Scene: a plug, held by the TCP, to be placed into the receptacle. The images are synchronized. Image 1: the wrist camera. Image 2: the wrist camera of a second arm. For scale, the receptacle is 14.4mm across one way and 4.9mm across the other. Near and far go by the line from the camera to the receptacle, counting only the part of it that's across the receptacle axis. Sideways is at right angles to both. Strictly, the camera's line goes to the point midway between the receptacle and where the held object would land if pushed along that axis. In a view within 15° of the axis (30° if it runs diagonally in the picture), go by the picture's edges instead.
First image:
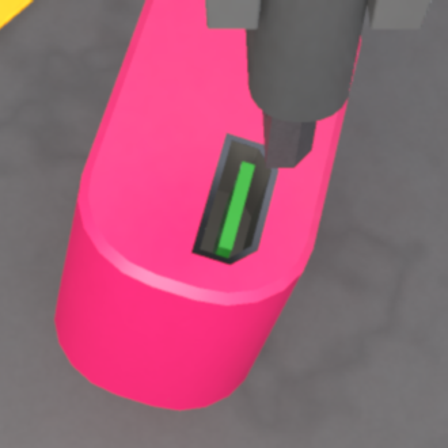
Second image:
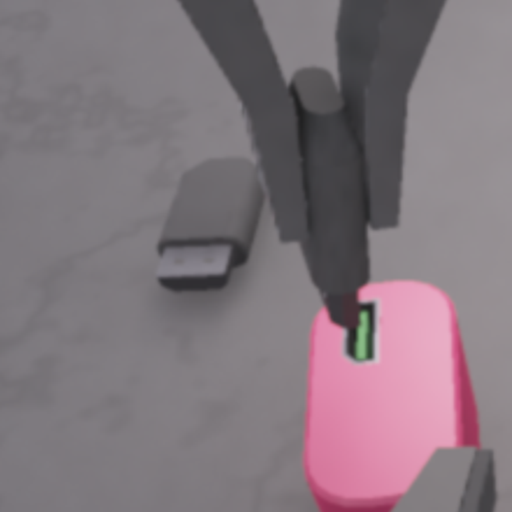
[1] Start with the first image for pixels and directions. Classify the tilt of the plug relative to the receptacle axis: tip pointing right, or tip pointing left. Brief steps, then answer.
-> Tip at (285, 112)
10 mm back along its center line: (295, 38)
If it were straight, that would be at (314, 42)
The difference has a component of 18.8 px left
At about 11.18 px/mm, that's 18.8 / 11.18 = 1.7 mm
Its top leans asin(1.7 / 10) = 10° that way, so its tip points right
=> Right
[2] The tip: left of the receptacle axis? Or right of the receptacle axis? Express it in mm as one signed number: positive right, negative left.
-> +0.9
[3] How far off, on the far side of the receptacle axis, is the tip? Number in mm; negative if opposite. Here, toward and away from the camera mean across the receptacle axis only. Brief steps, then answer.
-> The first image: tip at (285, 112), receptacle at (238, 200)
The second image: tip at (337, 301), receptacle at (360, 331)
Let g be the gap along the axis, d the offset away from the first image's camera, and s the offset to the right in the first image
s ≈ 0.9 mm
In the first image it looks 9.5 mm out along the axis: 0.6 g + 0.8 d = 9.5
In the second image it looks 5.6 mm out along the axis: 0.74 g - 0.64 d + 0.21 s = 5.6
Solving: g = 10.7 mm, d = 3.9 mm
=> +3.9
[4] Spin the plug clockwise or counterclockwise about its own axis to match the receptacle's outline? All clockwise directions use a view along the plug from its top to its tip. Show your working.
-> Across its tip, its midline runs from (261, 112) to (308, 112)
Matched to the receptacle, that would run from (262, 107) to (308, 116)
So it's rolled about 15° counterclockwise
=> Clockwise
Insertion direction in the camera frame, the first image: [-0.17, 0.47, 0.87]
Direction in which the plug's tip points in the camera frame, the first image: [0.00, 0.51, 0.86]
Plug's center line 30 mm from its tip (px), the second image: (322, 141)
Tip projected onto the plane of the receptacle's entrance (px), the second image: (352, 348)
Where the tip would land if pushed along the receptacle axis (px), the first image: (258, 176)
